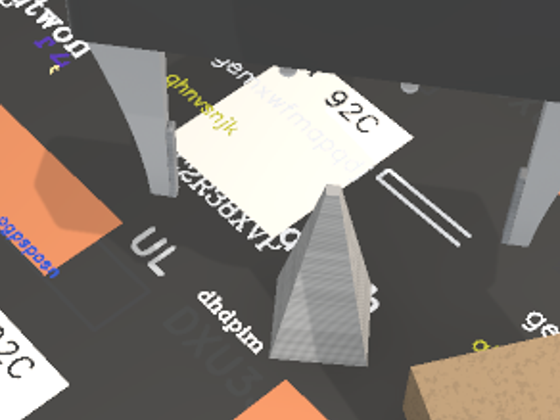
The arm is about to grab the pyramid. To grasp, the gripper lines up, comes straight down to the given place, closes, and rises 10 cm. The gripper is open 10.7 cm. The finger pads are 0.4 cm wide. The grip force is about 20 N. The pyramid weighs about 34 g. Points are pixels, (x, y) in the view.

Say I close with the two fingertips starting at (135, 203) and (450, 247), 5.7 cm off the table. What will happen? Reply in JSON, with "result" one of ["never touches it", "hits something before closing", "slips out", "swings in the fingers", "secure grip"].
{"result": "secure grip"}
